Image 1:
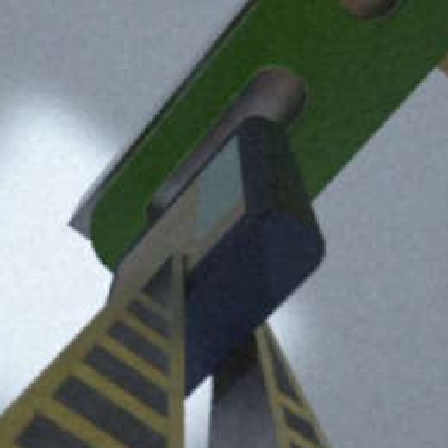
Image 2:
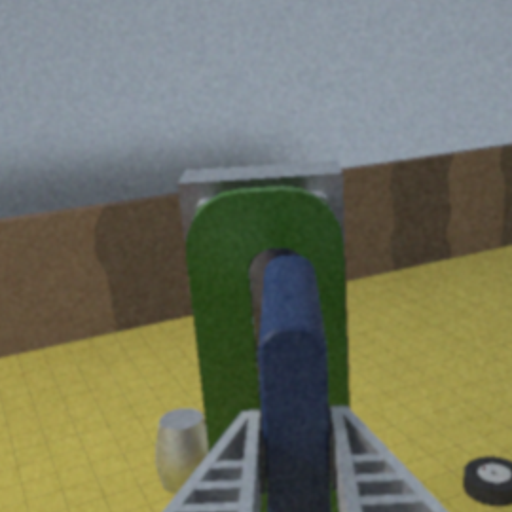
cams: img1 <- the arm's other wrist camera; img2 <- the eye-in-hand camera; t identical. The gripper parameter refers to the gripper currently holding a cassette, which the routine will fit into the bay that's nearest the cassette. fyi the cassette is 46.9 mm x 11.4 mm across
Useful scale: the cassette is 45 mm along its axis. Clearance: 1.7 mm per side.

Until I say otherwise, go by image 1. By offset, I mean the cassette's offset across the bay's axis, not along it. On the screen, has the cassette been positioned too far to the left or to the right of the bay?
It has been positioned too far to the left.
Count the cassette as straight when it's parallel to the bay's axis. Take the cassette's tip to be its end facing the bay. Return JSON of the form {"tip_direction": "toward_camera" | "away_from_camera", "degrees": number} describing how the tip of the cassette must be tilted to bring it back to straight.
{"tip_direction": "away_from_camera", "degrees": 2}
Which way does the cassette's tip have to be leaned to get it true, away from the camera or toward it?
Away
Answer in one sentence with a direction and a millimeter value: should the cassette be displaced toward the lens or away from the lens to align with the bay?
It should be displaced 3.4 mm toward the lens.
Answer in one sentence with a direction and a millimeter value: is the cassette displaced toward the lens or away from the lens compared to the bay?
It is displaced 3.4 mm away from the lens.
